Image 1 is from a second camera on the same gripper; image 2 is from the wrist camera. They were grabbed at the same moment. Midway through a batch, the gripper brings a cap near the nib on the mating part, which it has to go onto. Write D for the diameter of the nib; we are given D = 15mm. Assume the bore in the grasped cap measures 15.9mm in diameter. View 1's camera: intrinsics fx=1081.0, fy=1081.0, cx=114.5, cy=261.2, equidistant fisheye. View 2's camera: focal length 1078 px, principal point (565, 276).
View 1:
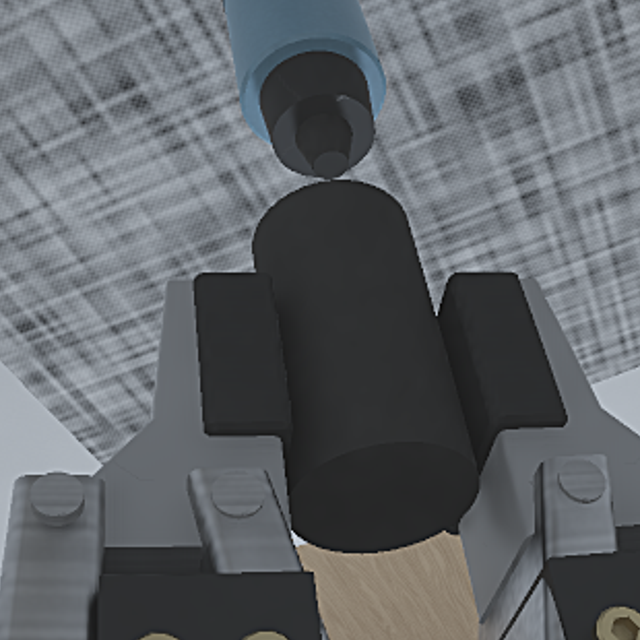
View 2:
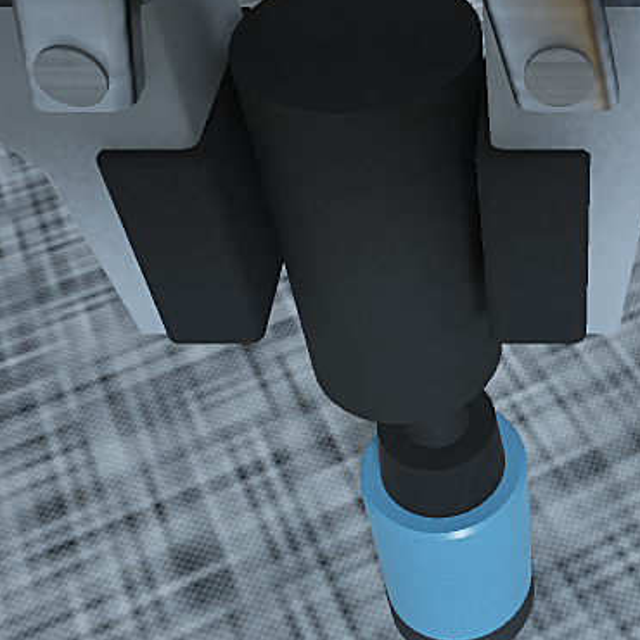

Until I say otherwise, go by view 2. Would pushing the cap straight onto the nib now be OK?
No. Move the cap 1.8 mm to the right and 2.6 mm further from the camera. Then slide it straight on.
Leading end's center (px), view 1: (331, 240)
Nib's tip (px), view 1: (330, 165)
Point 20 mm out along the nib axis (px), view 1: (357, 278)
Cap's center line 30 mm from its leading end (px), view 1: (372, 442)
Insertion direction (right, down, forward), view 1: [0.00, -0.69, 0.72]
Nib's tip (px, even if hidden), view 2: (431, 388)
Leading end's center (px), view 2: (408, 348)
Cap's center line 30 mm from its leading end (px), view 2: (369, 112)
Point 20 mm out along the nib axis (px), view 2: (413, 264)
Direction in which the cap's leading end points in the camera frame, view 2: [0.00, 0.69, 0.72]
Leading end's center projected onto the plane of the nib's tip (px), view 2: (418, 410)
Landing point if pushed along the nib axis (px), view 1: (318, 183)
